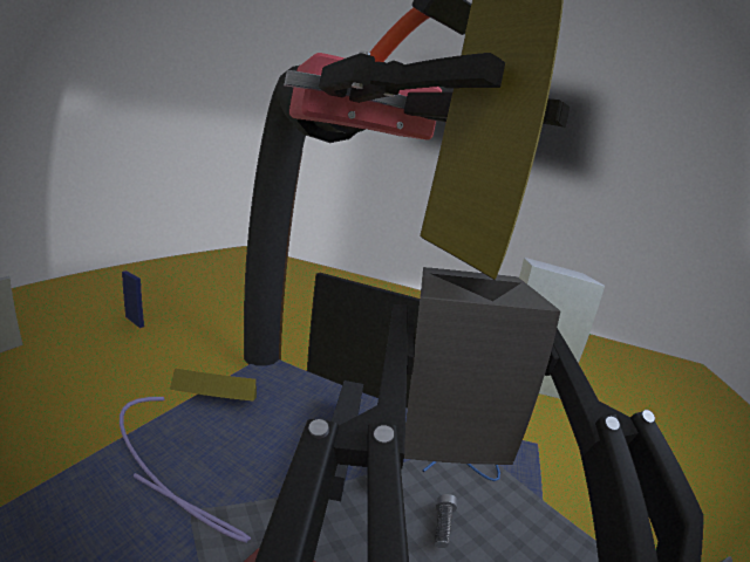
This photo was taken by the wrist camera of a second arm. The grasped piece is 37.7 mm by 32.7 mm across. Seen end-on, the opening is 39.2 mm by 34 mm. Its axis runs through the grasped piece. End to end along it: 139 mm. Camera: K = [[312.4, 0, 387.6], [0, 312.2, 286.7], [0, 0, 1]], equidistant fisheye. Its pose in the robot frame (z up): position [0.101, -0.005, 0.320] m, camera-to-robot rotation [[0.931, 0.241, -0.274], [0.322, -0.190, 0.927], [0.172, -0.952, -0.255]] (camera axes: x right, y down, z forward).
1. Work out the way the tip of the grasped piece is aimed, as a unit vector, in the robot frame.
[-0.08, 0.16, -0.98]

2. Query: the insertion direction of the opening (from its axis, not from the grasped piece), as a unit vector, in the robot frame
[0.10, 0.02, -0.99]

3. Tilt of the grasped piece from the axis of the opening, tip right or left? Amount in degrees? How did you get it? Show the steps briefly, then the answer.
Tip at [473, 256]
50 mm back along its center line: [509, 121]
If it were straight, that would be at [483, 121]
The difference has a component of 25.1 px right
At about 2.83 px/mm, that's 25.1 / 2.83 = 8.9 mm
Its back end leans asin(8.9 / 50) = 10° that way, so its tip points left
=> 10° left

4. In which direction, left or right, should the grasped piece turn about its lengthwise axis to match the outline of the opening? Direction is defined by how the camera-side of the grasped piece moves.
left

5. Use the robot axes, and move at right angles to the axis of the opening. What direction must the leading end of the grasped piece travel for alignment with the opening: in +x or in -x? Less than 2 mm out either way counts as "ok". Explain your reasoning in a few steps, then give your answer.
Move right ≈ 4.1 mm, along [0.99, 0.03, 0.10]
Move away from the camera ≈ 0.7 mm, along [-0.03, 1.00, 0.02]
x: 4.1 × 0.99 + 0.7 × -0.03 = 4.0 mm
=> +x

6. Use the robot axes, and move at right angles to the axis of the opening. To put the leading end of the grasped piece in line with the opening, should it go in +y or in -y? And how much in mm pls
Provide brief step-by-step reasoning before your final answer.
Move right ≈ 4.1 mm, along [0.99, 0.03, 0.10]
Move away from the camera ≈ 0.7 mm, along [-0.03, 1.00, 0.02]
y: 4.1 × 0.03 + 0.7 × 1.0 = 0.8 mm
=> 0.8 mm +y

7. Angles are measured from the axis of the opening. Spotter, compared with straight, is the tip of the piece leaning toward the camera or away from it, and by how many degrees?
Away from the camera, 8°

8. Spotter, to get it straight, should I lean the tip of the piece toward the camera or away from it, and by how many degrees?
Toward the camera, 8°

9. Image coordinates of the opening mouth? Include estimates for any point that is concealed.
[480, 284]

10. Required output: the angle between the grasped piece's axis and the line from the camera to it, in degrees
75

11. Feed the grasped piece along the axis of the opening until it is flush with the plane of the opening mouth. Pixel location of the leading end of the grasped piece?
[469, 283]

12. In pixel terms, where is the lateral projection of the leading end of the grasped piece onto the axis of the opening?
[484, 257]

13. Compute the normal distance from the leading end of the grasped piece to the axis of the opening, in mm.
4.2
